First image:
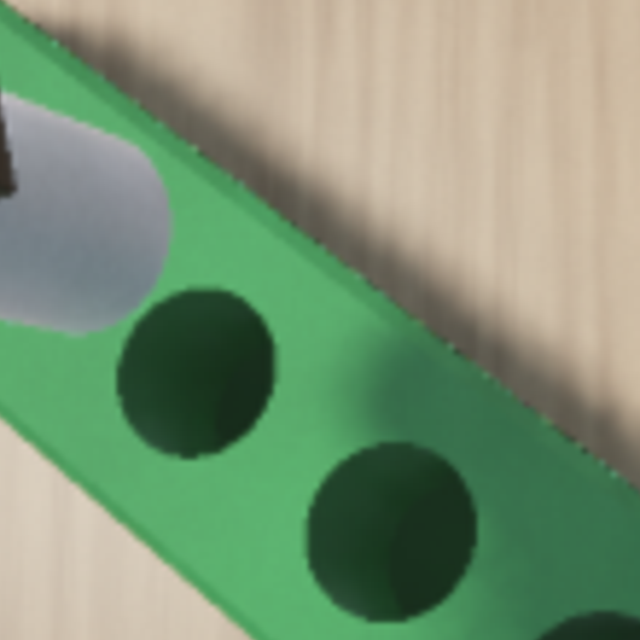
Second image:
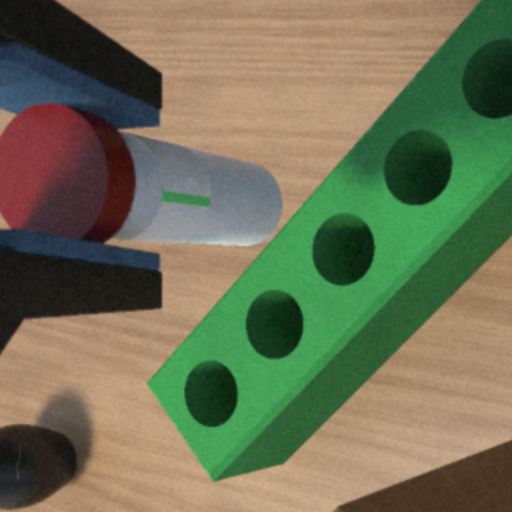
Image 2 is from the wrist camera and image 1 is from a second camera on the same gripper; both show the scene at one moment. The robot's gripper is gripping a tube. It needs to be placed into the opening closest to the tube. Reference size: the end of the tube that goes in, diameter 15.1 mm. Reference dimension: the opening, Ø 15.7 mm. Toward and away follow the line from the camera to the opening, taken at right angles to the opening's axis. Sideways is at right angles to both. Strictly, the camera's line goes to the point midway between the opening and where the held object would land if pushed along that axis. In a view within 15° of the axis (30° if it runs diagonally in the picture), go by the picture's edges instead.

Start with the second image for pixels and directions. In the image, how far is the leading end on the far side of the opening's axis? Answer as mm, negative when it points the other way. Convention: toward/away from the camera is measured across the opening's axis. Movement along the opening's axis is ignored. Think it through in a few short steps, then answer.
The second image: leading end at (248, 204), opening at (342, 249)
The first image: leading end at (89, 234), opening at (195, 372)
Let g be the gap along the axis, d the offset away from the second image's camera, and s the offset downward in the second image
s ≈ -4.6 mm
In the second image it looks 18.3 mm out along the axis: 0.52 g + 0.85 d + 0.02 s = 18.3
In the first image it looks -5.7 mm across the axis (down is positive): -0.92 d + 0.38 s = -5.7
Solving: g = 28.3 mm, d = 4.3 mm
So: 4.3
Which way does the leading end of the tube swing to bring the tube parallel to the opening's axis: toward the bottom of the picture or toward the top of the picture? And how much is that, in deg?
down, 3°
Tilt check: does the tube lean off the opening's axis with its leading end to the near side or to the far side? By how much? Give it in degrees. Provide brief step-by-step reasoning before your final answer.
If it were straight, the tube would be seen about 39° from end-on
It's seen about 32° from end-on
Its tail end leans 39 - 32 = 7° to the near side, so its leading end points to the far side
So: far side, 7°
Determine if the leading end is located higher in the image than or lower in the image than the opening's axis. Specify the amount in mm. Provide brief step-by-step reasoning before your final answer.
Leading end at (248, 204), opening at (342, 249)
Gap along the axis ≈ 28.1 mm
Pushed straight in, it lands at (330, 224)
Its miss has a component of 21.4 px toward the top of the picture
Scale that way ≈ 4.66 px/mm
Offset = 21.4 / 4.66 = 4.6 mm
So: higher, 4.6 mm
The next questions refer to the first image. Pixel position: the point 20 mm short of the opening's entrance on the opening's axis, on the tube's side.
(82, 316)
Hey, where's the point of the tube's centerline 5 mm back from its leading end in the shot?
(50, 223)
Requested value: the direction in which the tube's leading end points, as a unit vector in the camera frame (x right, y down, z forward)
[0.33, 0.04, 0.94]
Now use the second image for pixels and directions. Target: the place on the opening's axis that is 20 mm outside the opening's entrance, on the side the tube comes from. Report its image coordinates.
(288, 238)
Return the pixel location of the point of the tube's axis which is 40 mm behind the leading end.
(86, 181)
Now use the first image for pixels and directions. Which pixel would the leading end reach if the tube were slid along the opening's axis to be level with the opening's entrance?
(248, 325)
